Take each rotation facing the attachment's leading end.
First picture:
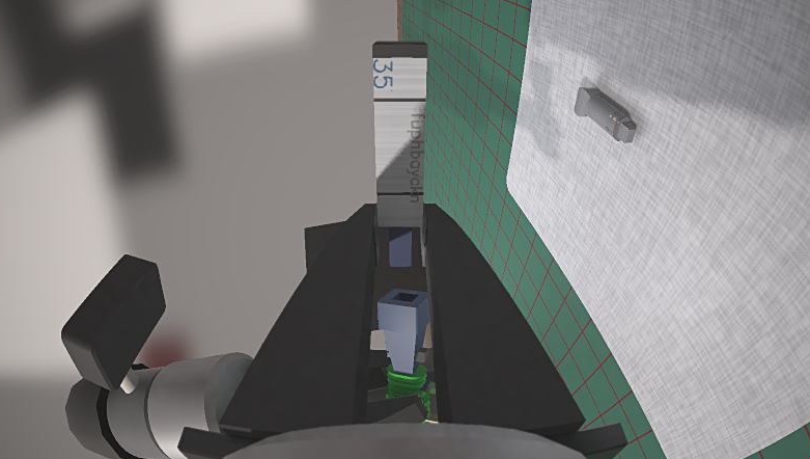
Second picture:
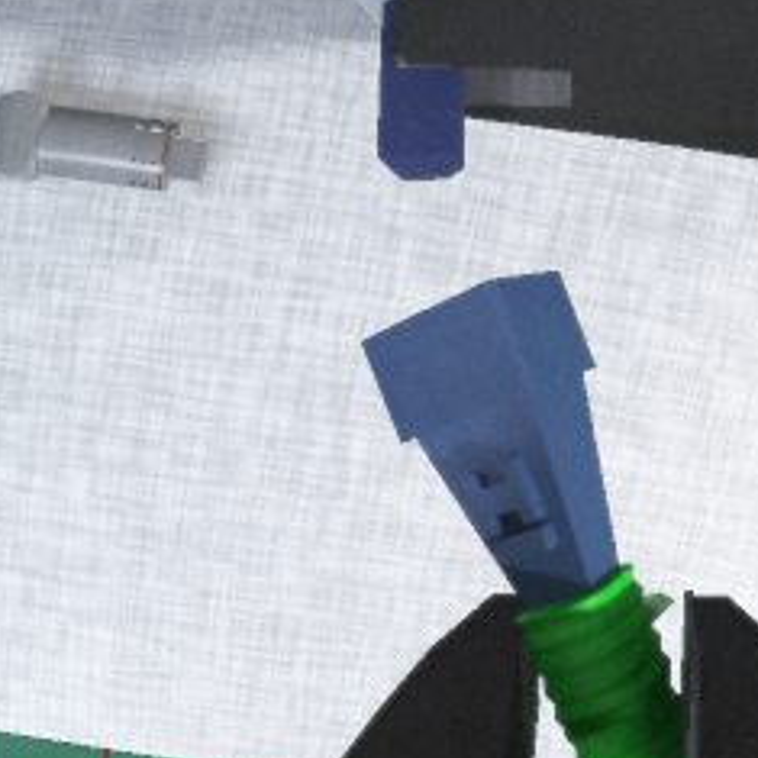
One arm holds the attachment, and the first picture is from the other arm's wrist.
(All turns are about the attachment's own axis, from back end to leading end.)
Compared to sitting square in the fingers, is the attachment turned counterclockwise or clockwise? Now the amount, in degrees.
Clockwise, 23°
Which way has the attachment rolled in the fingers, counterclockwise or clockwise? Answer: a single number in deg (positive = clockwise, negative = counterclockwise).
23
